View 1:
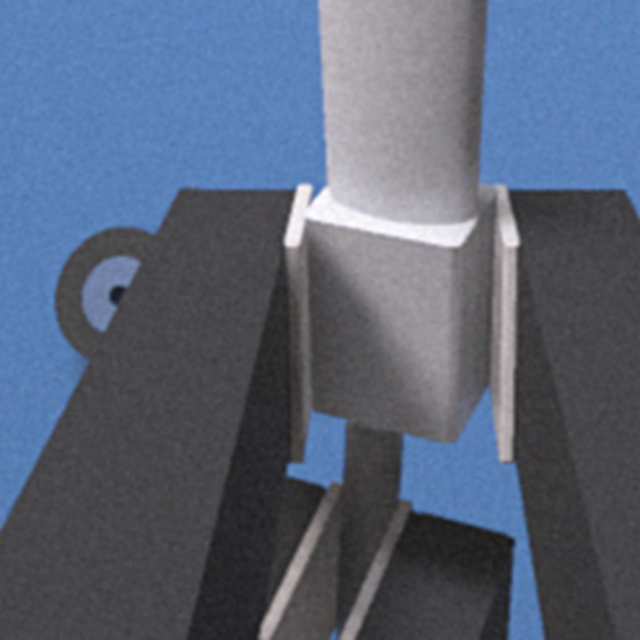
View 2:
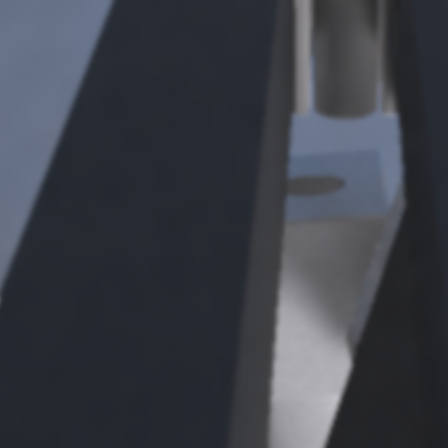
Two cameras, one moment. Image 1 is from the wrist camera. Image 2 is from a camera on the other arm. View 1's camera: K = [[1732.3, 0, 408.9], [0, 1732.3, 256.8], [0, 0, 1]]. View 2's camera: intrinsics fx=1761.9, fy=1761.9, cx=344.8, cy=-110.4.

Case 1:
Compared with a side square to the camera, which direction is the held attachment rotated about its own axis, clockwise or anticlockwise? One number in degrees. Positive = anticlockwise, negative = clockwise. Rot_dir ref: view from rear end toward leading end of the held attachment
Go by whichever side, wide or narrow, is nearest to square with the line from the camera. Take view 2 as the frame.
1

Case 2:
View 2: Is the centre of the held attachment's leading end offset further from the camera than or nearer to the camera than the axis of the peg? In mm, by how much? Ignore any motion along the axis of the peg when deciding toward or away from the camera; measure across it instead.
Nearer, 2 mm

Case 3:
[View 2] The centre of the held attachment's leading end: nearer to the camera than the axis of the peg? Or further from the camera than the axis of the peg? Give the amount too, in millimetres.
Nearer, 2 mm

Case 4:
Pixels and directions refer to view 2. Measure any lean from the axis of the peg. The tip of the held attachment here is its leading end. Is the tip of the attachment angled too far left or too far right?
Too far left

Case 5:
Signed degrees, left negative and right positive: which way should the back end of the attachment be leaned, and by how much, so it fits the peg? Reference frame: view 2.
-3°

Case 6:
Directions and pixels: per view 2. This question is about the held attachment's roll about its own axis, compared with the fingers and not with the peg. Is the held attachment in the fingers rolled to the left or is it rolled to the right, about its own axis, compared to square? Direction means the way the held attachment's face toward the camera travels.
Right

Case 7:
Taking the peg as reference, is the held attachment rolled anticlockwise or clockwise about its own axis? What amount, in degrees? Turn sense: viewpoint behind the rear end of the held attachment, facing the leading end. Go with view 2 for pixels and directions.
Clockwise, 3°

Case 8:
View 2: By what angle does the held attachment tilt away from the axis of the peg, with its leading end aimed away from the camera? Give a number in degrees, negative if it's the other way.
-1

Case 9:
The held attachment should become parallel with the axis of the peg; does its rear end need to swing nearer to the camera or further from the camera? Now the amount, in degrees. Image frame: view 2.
Nearer, 1°
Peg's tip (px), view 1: [375, 425]
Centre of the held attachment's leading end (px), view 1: [402, 396]
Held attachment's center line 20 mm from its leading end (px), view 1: [402, 177]
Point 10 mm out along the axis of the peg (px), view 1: [380, 327]
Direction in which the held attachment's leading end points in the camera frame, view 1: [0.00, 0.85, 0.53]
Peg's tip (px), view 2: [345, 115]
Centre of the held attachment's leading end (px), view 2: [311, 185]
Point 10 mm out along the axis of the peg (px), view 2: [345, 216]
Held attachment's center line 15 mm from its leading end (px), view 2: [322, 330]
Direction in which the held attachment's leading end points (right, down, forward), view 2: [-0.06, -0.90, -0.43]
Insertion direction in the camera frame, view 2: [0.00, -0.91, -0.42]
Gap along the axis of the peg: 5 mm
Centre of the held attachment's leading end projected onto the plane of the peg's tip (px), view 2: [310, 129]
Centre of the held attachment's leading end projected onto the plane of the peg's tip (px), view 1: [398, 448]
